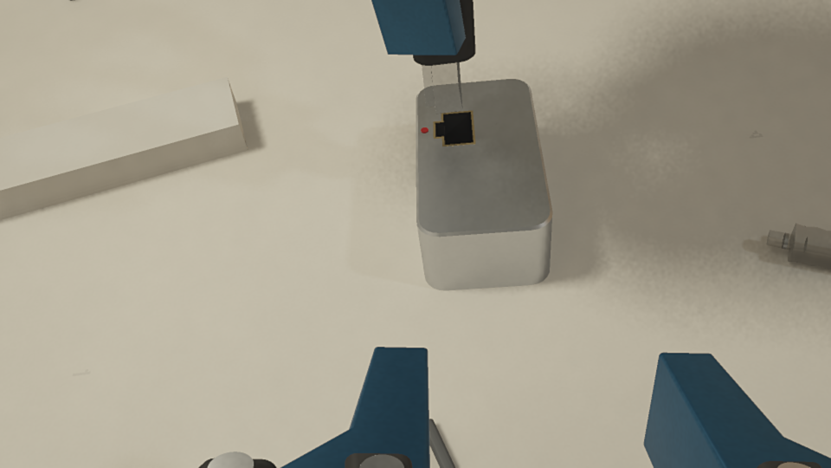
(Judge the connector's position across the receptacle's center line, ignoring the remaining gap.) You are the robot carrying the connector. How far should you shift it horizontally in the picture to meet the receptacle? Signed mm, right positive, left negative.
+2.1 mm
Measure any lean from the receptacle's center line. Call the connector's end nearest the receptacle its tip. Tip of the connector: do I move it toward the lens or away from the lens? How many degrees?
Away from the lens, 4°
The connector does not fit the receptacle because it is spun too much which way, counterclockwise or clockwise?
counterclockwise
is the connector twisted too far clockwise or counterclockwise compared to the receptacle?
counterclockwise
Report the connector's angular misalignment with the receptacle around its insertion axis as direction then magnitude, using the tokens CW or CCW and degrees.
CCW 3
